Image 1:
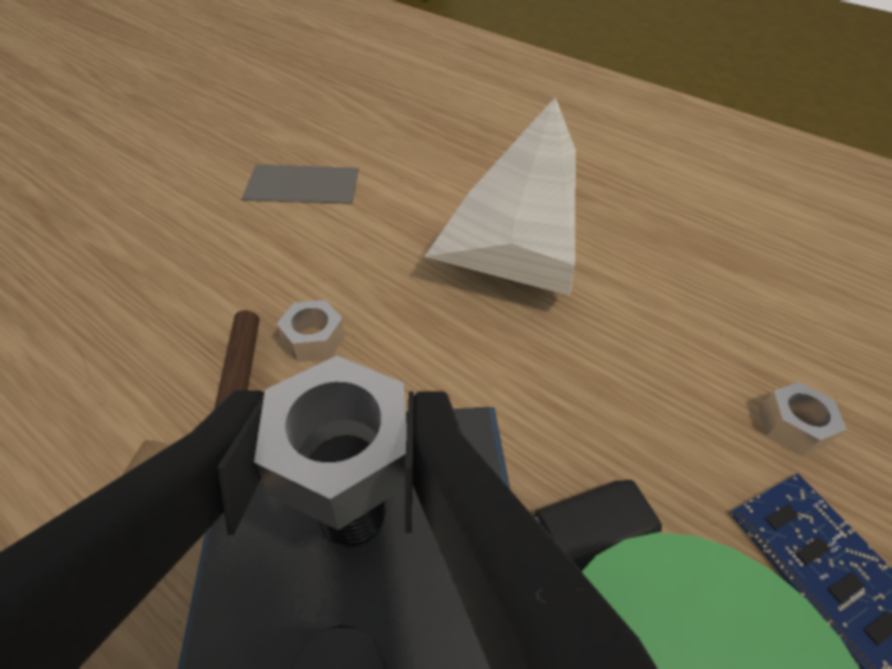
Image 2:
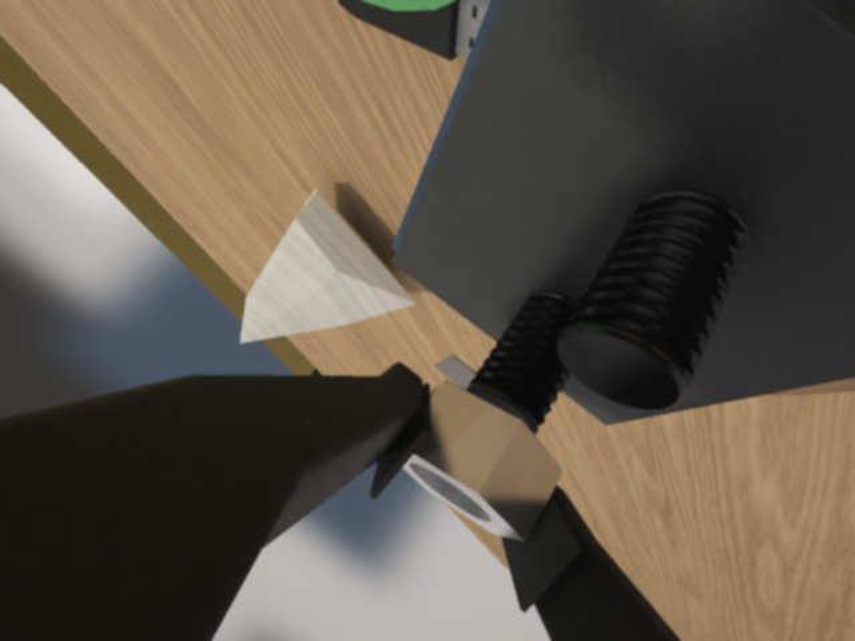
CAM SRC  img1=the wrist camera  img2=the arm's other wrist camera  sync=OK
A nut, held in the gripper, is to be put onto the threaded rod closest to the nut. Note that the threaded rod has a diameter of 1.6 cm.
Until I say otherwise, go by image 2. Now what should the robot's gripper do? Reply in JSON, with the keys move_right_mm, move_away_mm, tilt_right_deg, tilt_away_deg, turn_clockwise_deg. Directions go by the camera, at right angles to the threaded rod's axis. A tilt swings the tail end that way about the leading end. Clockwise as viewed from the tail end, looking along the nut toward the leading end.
{"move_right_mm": 0.1, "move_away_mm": -0.4, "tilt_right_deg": 0, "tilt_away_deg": 0, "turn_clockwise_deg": 0}
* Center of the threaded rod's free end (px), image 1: (342, 466)
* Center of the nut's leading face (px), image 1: (341, 456)
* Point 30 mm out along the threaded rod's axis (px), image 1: (324, 378)
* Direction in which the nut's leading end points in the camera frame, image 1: [-0.06, 0.66, 0.75]
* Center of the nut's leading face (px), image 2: (489, 429)
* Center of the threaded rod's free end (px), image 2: (499, 413)
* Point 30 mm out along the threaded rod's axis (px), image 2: (407, 562)
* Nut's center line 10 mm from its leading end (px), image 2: (460, 475)
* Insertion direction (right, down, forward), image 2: [0.55, -0.74, 0.39]
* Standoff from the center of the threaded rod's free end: 3 mm
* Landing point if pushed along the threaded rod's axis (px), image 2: (498, 413)
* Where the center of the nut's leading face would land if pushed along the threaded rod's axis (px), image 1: (342, 464)
